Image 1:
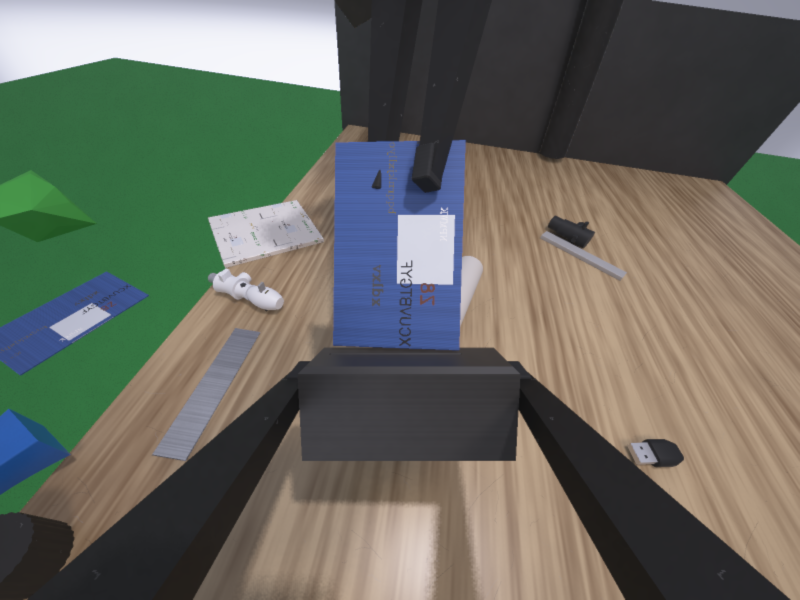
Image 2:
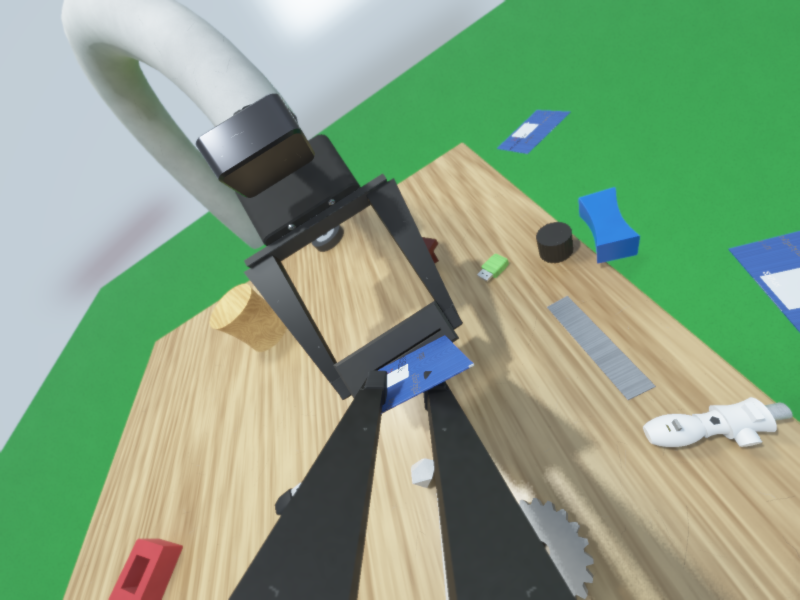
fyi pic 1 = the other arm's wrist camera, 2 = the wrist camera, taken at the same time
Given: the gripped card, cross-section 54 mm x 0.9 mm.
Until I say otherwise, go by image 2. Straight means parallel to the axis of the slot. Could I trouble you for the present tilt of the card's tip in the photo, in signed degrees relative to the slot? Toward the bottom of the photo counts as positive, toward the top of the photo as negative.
-5.2°
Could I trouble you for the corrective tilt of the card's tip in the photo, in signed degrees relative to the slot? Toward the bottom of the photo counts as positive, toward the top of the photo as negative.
+5.2°
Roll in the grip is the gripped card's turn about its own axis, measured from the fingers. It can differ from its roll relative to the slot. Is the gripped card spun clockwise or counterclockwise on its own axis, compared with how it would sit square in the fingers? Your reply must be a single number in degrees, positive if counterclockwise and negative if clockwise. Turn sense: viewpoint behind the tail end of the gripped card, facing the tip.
28.3
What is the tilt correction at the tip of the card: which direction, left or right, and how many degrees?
Right, 1.8°
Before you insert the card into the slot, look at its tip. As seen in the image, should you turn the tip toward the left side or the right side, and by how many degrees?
The right side, 1.8 degrees
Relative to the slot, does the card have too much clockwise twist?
Yes.
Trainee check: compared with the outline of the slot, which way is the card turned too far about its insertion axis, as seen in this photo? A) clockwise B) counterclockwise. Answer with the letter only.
A
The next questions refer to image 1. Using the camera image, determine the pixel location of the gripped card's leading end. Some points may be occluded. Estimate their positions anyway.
(395, 348)
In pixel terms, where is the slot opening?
(395, 353)
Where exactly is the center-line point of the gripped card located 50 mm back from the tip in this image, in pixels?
(397, 229)
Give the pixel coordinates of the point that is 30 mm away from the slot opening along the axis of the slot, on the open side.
(395, 281)
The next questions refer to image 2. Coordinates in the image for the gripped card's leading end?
(408, 355)
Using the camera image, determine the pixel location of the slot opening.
(405, 351)
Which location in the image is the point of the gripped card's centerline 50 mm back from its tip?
(408, 374)
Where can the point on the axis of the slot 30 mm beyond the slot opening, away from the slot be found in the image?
(404, 356)
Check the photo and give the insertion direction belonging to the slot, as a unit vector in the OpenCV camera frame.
[0.02, 0.06, 1.00]
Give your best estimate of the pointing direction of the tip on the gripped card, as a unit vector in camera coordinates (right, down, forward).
[-0.01, -0.03, 1.00]
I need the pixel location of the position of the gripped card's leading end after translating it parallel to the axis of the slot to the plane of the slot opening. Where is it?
(408, 354)
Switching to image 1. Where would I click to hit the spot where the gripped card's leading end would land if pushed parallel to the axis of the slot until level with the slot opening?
(395, 351)
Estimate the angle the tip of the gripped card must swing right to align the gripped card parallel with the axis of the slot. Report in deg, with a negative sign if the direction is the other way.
1.5
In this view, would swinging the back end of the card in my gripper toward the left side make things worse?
No
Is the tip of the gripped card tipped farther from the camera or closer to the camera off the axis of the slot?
Closer
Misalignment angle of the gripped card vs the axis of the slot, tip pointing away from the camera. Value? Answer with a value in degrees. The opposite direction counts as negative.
-5.3
